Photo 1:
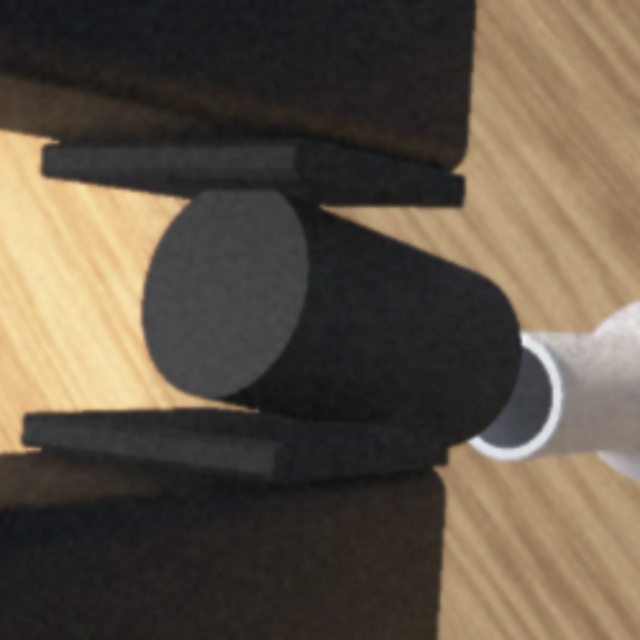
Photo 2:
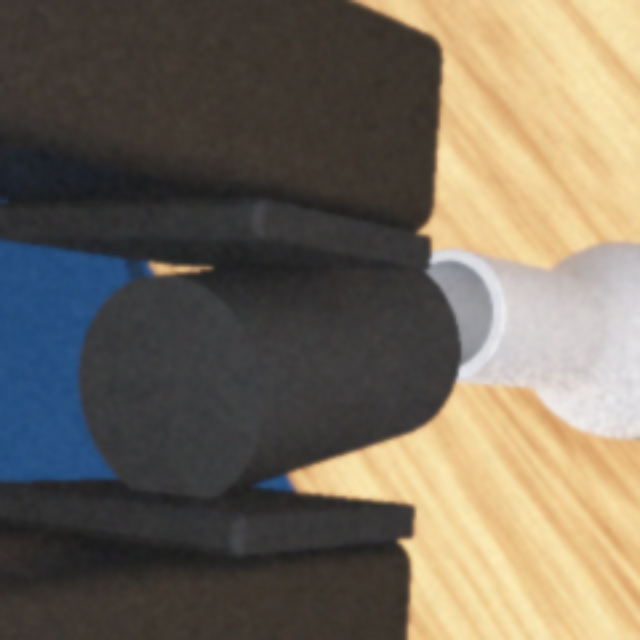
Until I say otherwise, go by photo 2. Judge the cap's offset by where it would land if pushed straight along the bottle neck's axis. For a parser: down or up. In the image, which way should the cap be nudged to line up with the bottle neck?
up
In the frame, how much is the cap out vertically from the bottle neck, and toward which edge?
3.1 mm, toward the bottom edge
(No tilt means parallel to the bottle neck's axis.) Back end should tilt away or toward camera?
away
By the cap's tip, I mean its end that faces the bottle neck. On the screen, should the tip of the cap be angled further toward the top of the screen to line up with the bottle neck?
No
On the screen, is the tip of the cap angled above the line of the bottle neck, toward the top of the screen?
Yes
